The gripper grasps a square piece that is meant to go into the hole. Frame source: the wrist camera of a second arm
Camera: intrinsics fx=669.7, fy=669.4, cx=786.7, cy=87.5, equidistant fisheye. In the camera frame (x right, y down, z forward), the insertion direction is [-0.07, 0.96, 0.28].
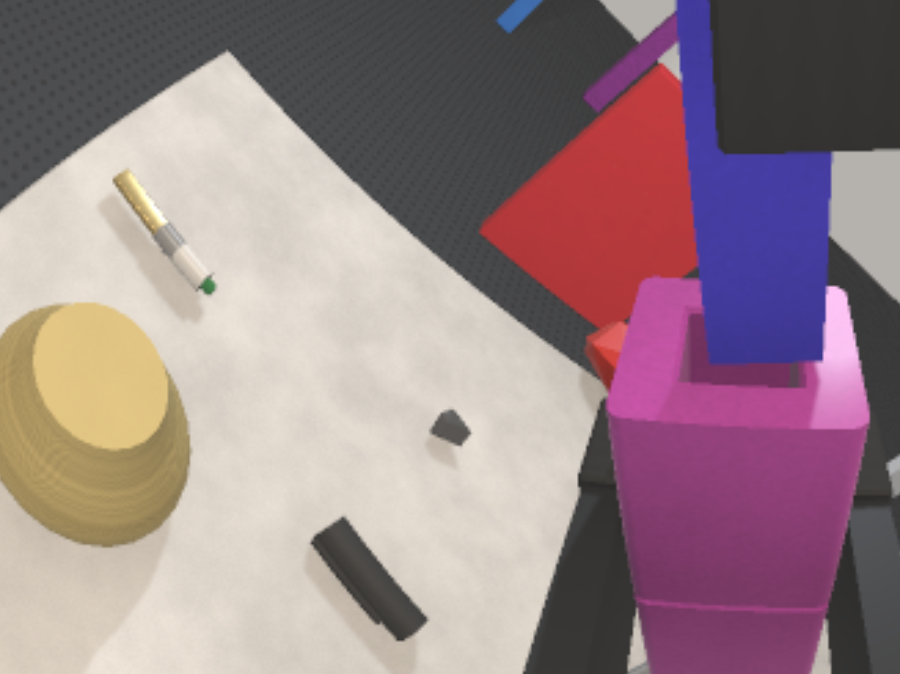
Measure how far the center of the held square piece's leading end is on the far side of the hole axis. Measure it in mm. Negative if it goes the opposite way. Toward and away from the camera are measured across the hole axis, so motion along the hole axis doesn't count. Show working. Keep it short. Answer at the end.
Tip at (765, 324), hole at (740, 344)
Gap along the axis ≈ 1.4 mm
Pushed straight in, it lands at (764, 335)
Its miss has a component of 10.7 px farther from the camera
Scale that way ≈ 5.99 px/mm
Offset = 10.7 / 5.99 = 1.8 mm
So: +1.8
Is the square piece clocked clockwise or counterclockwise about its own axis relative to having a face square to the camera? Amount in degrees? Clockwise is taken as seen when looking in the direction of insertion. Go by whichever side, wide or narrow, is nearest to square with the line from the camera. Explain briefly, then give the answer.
Across its tip, its midline runs from (711, 325) to (818, 322)
Square to the camera, that would run from (711, 325) to (818, 322)
So it's rolled about 0°
So: 0°
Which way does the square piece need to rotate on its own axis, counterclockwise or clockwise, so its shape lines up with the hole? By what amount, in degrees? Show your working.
Across its tip, its midline runs from (711, 325) to (818, 322)
Matched to the hole, that would run from (711, 324) to (818, 323)
So it's rolled about 1° counterclockwise
So: Clockwise, 1°
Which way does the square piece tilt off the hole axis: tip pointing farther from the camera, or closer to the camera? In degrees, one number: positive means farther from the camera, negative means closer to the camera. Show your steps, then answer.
If it were straight, the square piece would be seen about 53° from end-on
It's seen about 44° from end-on
Its back end leans 53 - 44 = 9° closer to the camera, so its tip points farther from the camera
So: +9
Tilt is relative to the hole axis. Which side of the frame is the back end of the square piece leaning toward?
Left
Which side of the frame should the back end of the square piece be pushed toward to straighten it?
Right
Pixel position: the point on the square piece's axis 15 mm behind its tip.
(761, 206)
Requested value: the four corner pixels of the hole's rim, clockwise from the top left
(689, 309), (795, 314), (800, 384), (678, 378)
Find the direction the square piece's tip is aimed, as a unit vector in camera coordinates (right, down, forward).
[0.00, 0.90, 0.44]
